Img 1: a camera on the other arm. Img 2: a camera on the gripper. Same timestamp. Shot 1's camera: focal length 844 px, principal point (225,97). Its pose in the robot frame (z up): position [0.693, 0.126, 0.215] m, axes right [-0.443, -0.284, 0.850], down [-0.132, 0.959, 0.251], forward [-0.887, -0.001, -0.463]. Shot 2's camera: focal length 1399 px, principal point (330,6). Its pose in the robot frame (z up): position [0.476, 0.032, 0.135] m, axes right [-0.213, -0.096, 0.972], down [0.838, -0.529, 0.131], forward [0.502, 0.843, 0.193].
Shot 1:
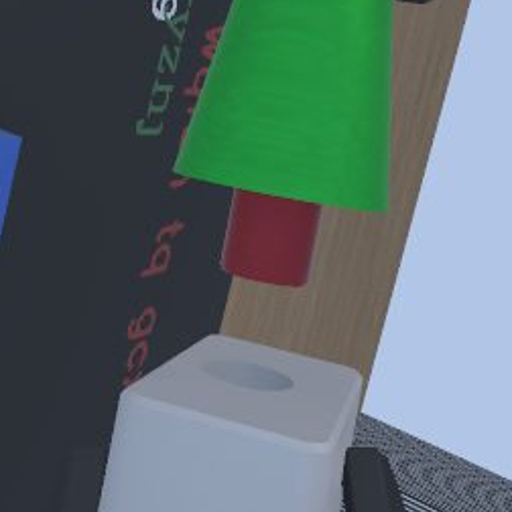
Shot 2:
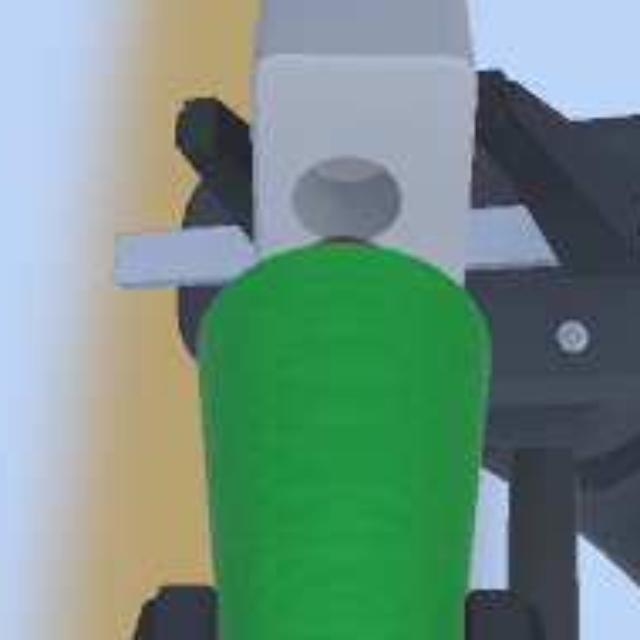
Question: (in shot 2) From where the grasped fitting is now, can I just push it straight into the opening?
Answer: Yes. It's lined up and straight, so slide it straight in.
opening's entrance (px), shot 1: (247,374)
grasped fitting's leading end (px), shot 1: (263,276)
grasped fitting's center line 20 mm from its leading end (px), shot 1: (289,137)
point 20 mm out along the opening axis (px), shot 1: (272,234)
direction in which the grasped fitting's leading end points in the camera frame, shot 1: [-0.19, 0.98, -0.05]
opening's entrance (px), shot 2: (347,200)
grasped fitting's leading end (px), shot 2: (344,277)
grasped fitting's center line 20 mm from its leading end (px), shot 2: (343,412)
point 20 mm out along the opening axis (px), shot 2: (345,316)
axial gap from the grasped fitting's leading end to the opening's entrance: 13.9 mm
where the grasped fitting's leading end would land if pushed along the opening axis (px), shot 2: (345,200)
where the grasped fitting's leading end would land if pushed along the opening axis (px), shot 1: (245,373)
